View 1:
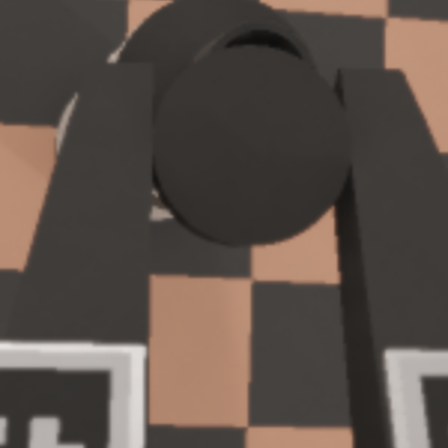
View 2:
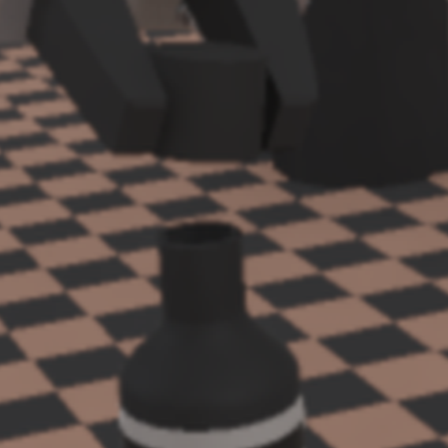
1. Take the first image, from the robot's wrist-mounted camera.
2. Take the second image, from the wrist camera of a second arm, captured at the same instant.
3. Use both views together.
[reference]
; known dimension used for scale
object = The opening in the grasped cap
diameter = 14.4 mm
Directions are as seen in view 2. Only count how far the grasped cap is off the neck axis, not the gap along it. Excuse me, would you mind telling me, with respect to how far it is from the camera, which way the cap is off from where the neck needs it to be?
Too far from the camera
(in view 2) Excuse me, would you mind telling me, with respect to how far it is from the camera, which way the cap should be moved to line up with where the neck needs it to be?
Nearer the camera
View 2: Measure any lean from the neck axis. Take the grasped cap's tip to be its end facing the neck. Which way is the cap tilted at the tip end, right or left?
Left
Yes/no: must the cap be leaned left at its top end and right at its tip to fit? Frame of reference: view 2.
yes
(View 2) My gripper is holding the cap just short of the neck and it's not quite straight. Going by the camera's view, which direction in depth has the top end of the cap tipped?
Away from the camera
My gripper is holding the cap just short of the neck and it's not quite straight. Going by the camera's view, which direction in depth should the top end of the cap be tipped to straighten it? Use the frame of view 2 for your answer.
Toward the camera
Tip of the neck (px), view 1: (261, 75)
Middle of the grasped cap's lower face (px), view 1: (237, 155)
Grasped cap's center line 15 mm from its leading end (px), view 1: (251, 144)
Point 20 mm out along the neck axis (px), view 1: (309, 50)
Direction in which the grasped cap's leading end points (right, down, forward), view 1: [-0.04, 0.23, 0.97]
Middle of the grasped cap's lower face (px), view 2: (200, 151)
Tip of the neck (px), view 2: (199, 233)
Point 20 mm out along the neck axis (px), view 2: (190, 101)
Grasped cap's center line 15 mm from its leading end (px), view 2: (206, 52)
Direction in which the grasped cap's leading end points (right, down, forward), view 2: [-0.06, 0.95, 0.32]
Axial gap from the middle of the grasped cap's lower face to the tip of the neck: 9.6 mm
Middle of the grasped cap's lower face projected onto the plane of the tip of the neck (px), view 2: (204, 211)
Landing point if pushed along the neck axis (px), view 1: (218, 161)
